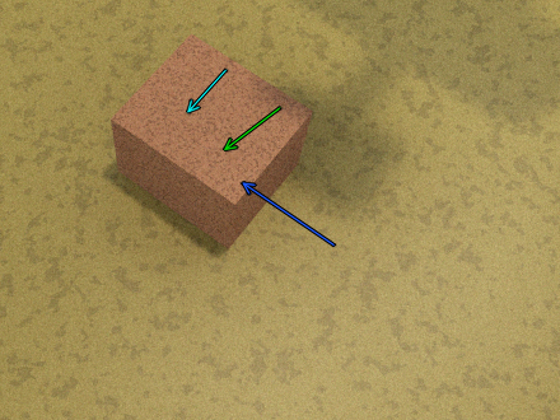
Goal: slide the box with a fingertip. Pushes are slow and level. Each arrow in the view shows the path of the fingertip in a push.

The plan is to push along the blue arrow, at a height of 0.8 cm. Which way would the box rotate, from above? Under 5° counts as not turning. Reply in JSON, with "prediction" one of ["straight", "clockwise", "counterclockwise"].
{"prediction": "straight"}

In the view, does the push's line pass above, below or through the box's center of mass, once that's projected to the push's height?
Through it

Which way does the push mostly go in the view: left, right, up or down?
left
